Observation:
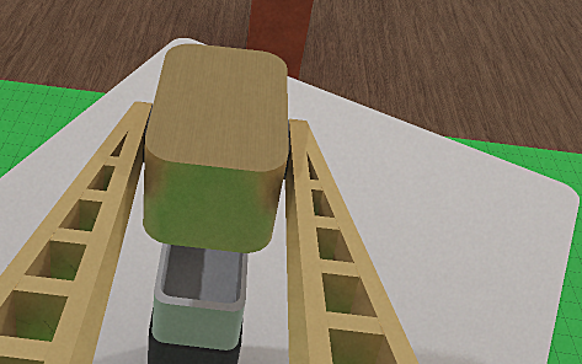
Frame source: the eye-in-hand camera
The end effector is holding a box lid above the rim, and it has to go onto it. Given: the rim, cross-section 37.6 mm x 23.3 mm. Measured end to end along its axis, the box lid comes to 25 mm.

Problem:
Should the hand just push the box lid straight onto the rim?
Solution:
Yes. It's lined up and straight, so slide it straight on.
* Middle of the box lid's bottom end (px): (212, 180)
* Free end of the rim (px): (205, 248)
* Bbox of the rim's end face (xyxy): [151, 194, 250, 313]
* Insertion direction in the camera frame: [-0.08, 0.79, 0.61]
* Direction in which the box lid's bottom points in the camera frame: [-0.07, 0.79, 0.61]
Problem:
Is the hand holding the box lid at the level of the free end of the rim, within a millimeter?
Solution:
No
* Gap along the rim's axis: 25.8 mm
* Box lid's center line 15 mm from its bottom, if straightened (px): (218, 134)
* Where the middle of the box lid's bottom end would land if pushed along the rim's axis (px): (205, 248)
